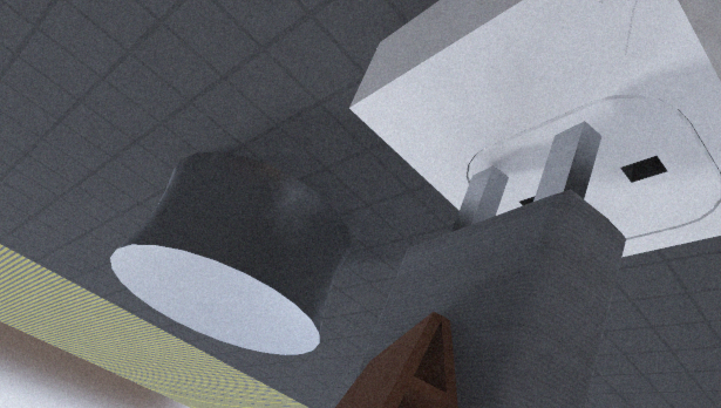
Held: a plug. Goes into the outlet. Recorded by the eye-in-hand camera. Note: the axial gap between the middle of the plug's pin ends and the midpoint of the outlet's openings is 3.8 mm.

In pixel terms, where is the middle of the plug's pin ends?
(530, 155)
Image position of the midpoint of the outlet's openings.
(587, 187)
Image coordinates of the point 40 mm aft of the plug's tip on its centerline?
(457, 372)
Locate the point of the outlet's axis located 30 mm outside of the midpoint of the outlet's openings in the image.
(564, 328)
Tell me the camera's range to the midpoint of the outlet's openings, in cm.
11.2 cm
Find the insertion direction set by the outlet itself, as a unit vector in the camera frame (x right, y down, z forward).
[0.25, -0.84, 0.49]
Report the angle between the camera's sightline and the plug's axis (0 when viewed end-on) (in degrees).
54°
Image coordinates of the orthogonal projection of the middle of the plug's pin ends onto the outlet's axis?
(584, 203)
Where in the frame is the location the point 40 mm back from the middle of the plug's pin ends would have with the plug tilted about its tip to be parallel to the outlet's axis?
(481, 367)
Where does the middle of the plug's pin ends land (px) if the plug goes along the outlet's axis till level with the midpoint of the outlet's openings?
(534, 140)
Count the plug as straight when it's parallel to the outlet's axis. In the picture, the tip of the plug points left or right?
right
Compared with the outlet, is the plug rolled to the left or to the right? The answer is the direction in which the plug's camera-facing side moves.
Left
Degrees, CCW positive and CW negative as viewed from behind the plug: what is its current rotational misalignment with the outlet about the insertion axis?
10°
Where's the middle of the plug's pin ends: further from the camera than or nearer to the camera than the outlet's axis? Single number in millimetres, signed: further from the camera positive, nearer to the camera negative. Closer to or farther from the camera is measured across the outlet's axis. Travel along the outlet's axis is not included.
-10
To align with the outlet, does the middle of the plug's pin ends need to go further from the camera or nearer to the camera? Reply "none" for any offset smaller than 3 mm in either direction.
Further
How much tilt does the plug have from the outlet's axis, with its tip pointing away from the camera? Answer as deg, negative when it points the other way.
-7
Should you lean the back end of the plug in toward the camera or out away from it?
toward
